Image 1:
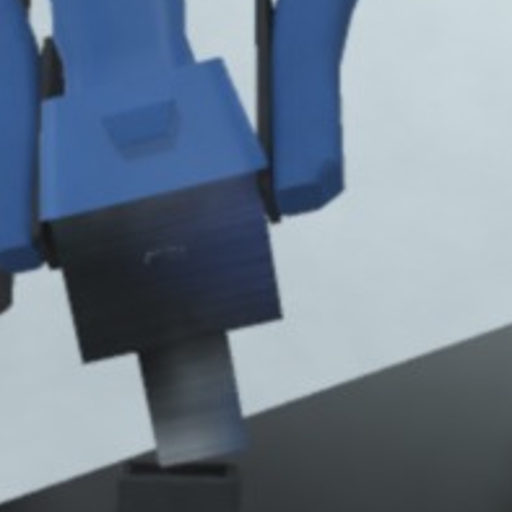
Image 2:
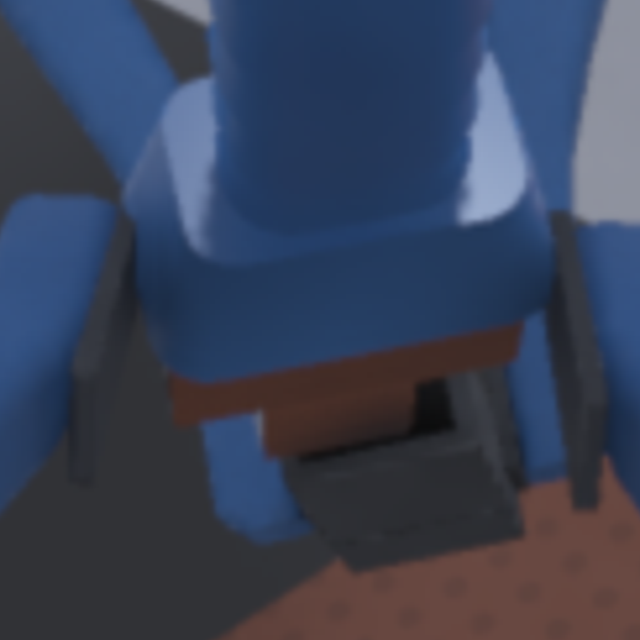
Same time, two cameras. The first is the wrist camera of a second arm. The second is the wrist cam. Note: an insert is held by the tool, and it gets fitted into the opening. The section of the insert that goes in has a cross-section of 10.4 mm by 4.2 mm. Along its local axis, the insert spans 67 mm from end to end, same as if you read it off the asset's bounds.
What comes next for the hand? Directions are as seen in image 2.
Tilt the insert's tail end 13.0° left and 2.5° down in the image, pivoting on its tip. Turn it 3.6° clockwise, as seen from its tail end. Shift the insert 2.6 mm right and 0.9 mm up in the image. Then push it straight in.
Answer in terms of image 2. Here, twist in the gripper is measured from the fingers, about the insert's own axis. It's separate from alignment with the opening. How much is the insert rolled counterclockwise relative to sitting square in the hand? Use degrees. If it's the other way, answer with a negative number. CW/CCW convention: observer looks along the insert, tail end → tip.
+15.3
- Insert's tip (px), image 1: (202, 453)
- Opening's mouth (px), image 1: (179, 469)
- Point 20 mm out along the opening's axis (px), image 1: (186, 294)
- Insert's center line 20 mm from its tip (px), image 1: (169, 281)
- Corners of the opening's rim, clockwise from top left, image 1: (131, 462), (227, 465), (228, 476), (129, 473)
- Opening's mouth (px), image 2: (371, 413)
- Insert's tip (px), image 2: (330, 421)
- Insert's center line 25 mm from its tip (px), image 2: (336, 269)
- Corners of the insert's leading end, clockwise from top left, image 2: (255, 409), (392, 382), (405, 433), (267, 460)
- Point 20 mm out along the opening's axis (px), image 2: (310, 313)
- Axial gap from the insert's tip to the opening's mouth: 1.8 mm
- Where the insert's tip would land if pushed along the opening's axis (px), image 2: (335, 429)
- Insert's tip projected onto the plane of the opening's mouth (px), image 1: (202, 468)
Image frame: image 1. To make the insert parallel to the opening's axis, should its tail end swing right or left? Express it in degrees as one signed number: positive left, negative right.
-13.2
